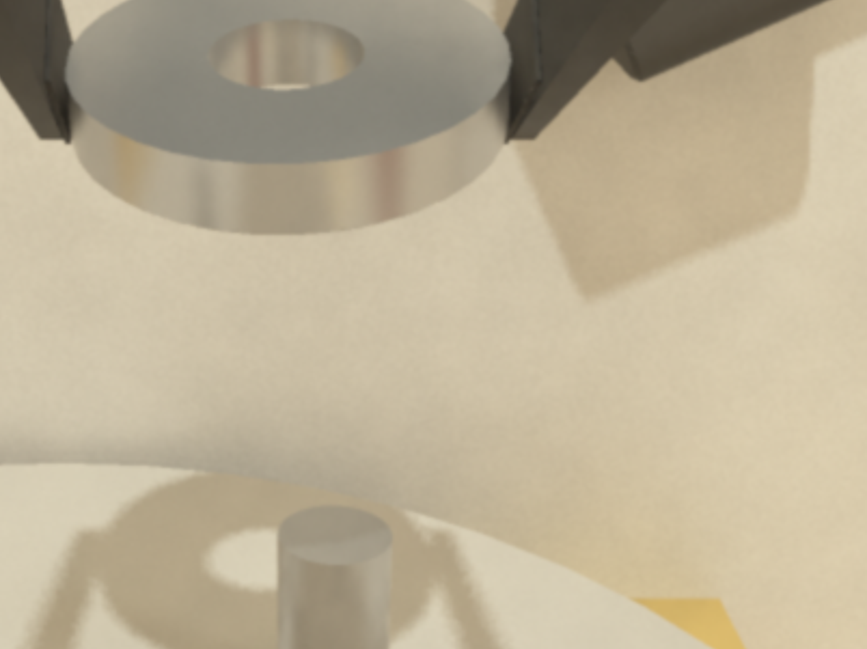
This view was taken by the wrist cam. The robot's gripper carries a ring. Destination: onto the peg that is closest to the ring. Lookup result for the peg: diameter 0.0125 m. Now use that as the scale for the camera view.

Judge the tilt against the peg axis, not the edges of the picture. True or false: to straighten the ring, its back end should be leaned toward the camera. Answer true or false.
false
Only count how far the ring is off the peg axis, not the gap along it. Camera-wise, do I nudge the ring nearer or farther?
farther
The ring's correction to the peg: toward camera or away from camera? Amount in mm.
Away from camera, 5.1 mm.
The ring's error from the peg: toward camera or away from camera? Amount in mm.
Toward camera, 5.1 mm.
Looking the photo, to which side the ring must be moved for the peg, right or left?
Right
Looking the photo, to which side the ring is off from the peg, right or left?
Left
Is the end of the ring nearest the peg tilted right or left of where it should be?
right
